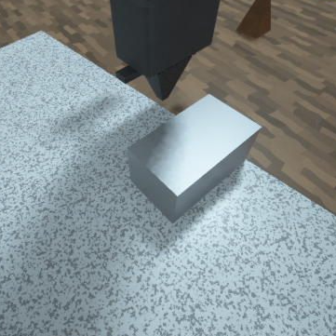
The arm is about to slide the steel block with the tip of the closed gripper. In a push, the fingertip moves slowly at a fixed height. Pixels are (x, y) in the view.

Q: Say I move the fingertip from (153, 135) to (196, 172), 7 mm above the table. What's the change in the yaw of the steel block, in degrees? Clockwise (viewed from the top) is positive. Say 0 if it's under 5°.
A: 0
